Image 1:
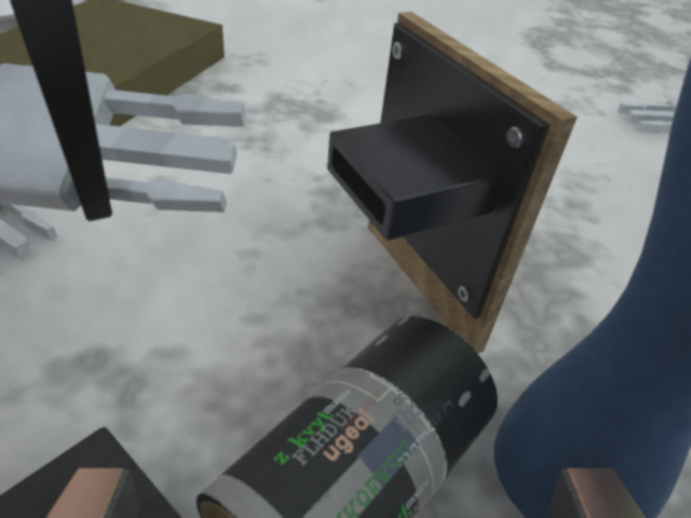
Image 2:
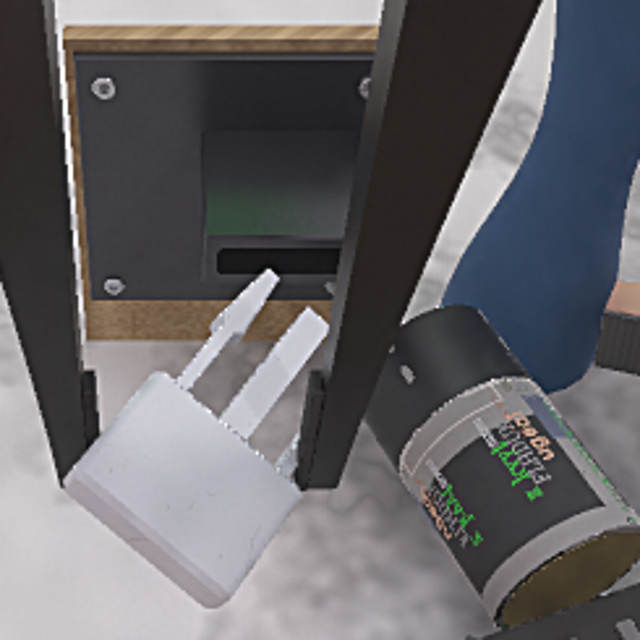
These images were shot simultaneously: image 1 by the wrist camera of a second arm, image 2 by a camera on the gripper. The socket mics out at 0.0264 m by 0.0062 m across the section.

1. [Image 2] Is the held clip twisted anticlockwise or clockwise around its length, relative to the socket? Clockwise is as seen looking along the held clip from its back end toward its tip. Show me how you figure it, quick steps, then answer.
Across its tip, its midline runs from [261, 275] to [365, 368]
Matched to the socket, that would run from [253, 295] to [376, 350]
So it's rolled about 25° clockwise
Answer: Clockwise
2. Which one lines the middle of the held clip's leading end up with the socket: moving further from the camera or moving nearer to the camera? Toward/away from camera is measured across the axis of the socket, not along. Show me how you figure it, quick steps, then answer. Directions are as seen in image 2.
Image 2: tip at [314, 322], socket at [288, 261]
Image 1: tip at [233, 157], socket at [356, 183]
Let g be the gap along the axis, d the offset away from image 2's camera, and s the offset to the right in image 2
s ≈ 3.5 mm
In image 2 it looks 9.9 mm out along the axis: 0.67 g + 0.74 d - 0.01 s = 9.9
In image 1 it looks -10.2 mm across the axis (down is positive): 0.88 d + 0.47 s = -10.2
Solving: g = 29.7 mm, d = -13.5 mm
Answer: Further
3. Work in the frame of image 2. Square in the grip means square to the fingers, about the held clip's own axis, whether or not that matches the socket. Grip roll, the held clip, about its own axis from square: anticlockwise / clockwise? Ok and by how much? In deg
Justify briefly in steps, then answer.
Across its tip, its midline runs from [261, 275] to [365, 368]
Square in the fingers, that would run from [253, 294] to [376, 351]
So it's rolled about 25° clockwise
Answer: 25 deg clockwise
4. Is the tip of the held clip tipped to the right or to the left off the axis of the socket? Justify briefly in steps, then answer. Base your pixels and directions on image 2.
Tip at [314, 322]
50 mm back along its center line: [144, 542]
If it were straight, that would be at [339, 586]
The difference has a component of 190.5 px to the left
At about 7.12 px/mm, that's 190.5 / 7.12 = 26.8 mm
Its back end leans asin(26.8 / 50) = 32° that way, so its tip points to the right
Answer: Right
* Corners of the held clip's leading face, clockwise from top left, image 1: [242, 103], [246, 118], [224, 213], [219, 201]
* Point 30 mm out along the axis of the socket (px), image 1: [232, 211]
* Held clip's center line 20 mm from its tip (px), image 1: [133, 146]
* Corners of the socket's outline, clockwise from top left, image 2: [217, 248], [361, 248], [356, 274], [216, 274]
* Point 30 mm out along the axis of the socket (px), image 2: [298, 384]
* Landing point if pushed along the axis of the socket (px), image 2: [302, 200]
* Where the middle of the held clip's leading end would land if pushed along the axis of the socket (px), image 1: [365, 133]
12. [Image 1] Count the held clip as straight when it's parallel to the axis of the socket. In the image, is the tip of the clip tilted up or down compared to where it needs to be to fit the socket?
down
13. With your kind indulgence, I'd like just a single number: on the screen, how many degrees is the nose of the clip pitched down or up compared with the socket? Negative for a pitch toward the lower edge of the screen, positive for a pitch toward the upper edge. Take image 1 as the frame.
-17°
